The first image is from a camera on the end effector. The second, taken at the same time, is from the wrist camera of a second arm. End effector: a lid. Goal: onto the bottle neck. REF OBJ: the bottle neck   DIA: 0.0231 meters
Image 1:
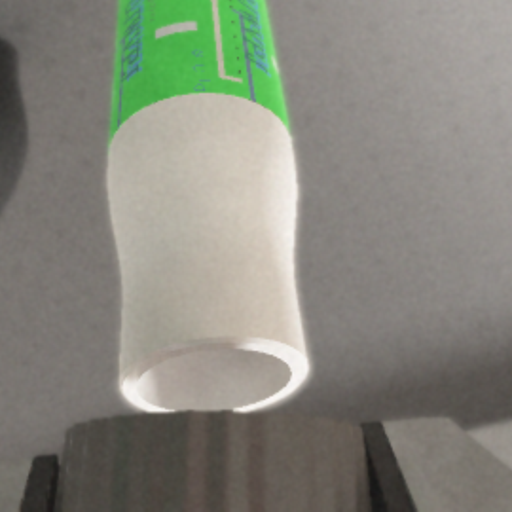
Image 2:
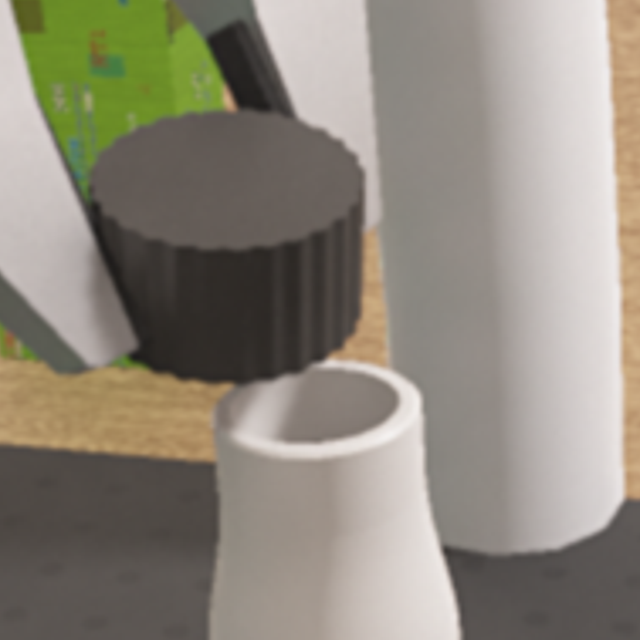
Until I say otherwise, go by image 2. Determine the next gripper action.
Tilt the lid's back end 4° to the left and 11° further from the camera, pivoting on its leading end. Shift the lid 0.83 cm to the right and 0.75 cm nearer to the camera. Then guide it straight on.

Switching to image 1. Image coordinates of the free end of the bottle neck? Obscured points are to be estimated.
(215, 383)

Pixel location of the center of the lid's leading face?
(215, 435)

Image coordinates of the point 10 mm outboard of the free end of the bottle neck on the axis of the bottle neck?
(220, 476)

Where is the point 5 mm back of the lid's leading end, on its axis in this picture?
(214, 495)

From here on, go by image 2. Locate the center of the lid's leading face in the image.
(231, 307)

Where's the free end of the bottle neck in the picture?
(315, 404)

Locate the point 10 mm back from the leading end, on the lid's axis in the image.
(229, 232)

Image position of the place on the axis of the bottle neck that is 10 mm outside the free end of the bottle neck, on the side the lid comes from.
(309, 322)

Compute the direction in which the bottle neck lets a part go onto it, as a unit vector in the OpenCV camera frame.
[0.04, 0.90, 0.43]

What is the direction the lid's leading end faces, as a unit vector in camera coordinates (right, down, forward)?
[-0.05, 0.81, 0.59]

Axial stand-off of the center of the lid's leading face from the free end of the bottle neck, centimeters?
0.93 cm

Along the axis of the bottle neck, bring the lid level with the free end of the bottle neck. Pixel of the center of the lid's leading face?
(238, 381)

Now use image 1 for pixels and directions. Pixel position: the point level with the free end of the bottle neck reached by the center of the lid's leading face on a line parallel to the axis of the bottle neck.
(210, 342)
